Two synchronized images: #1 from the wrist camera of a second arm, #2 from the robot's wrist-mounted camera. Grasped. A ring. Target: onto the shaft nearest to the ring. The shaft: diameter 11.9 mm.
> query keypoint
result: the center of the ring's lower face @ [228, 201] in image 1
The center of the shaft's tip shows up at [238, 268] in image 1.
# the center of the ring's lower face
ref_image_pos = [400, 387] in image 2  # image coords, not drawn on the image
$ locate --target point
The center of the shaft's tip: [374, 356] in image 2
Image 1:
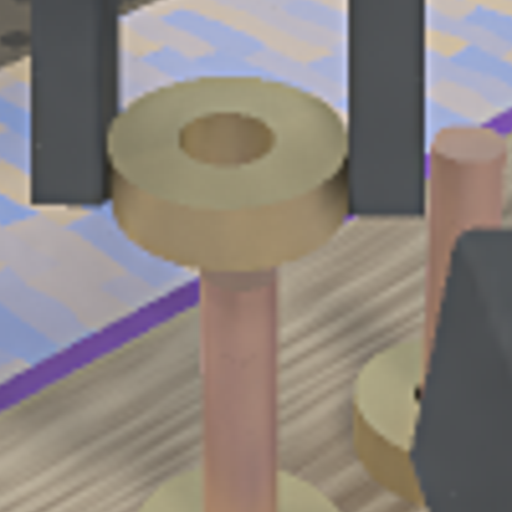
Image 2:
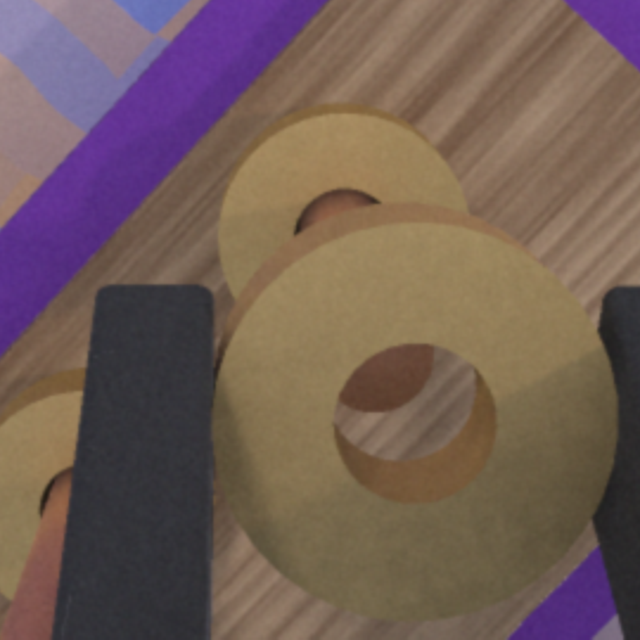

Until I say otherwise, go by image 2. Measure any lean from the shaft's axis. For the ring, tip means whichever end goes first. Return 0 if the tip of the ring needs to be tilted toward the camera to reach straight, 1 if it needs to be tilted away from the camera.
0

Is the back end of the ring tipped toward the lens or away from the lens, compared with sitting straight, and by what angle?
Toward the lens, 2°

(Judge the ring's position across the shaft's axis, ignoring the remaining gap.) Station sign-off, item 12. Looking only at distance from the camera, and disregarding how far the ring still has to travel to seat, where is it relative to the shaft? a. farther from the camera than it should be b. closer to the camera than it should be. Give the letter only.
b

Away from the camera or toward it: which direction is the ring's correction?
Away from the camera.

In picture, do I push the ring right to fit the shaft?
No

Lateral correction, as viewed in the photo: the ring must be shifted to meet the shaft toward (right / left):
Left
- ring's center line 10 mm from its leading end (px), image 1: [226, 144]
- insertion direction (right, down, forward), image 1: [0.08, 0.90, 0.43]
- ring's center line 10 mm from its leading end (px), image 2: [414, 420]
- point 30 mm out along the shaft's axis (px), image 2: [404, 470]
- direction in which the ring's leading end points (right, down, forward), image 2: [-0.02, -0.07, 1.00]
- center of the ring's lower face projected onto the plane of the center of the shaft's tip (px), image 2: [388, 346]
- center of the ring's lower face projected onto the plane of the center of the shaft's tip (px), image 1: [229, 271]

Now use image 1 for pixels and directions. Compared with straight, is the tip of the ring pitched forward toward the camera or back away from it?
The tip is pitched back away from the camera.

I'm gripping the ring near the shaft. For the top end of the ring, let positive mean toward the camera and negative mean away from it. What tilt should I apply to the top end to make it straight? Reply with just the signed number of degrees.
-2
